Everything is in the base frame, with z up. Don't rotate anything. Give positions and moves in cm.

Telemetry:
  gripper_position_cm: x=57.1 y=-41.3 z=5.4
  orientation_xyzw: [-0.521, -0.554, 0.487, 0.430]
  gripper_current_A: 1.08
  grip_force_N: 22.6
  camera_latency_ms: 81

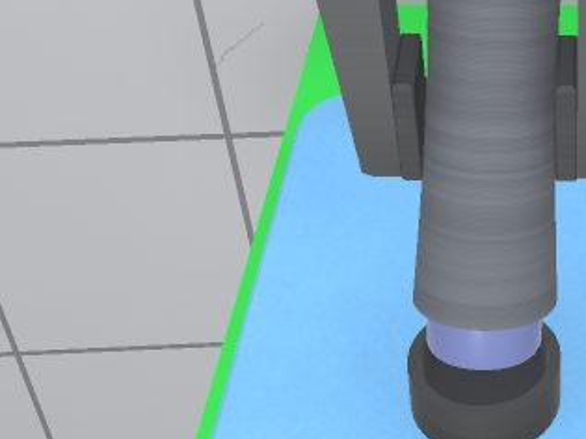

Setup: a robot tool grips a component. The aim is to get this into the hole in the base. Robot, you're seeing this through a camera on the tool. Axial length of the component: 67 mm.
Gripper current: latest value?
1.08 A
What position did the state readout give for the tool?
x=57.1 y=-41.3 z=5.4
